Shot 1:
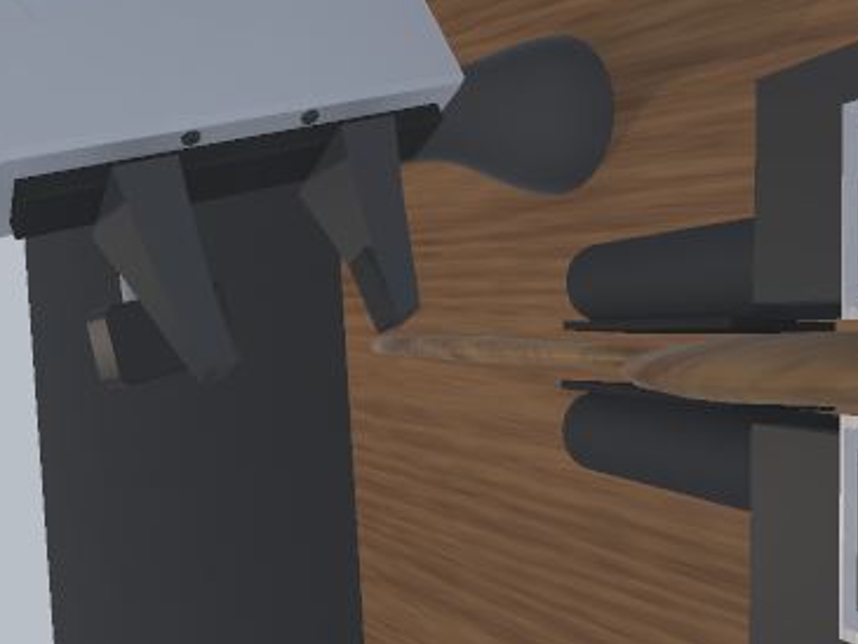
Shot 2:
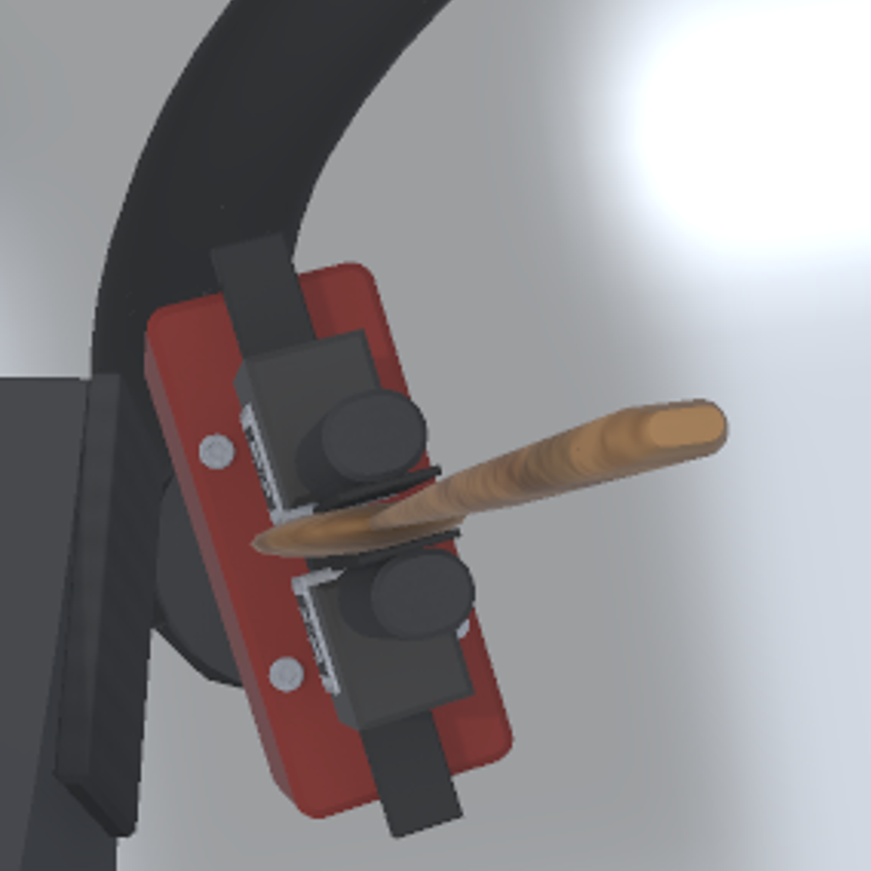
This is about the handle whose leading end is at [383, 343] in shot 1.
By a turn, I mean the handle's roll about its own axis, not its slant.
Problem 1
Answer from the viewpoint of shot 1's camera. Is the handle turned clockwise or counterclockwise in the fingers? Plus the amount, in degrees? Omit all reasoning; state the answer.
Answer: 8° counterclockwise
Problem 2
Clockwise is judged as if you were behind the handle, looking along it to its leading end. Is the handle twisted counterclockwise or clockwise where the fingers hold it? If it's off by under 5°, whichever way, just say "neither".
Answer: counterclockwise
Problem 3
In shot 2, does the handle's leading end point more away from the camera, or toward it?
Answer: toward
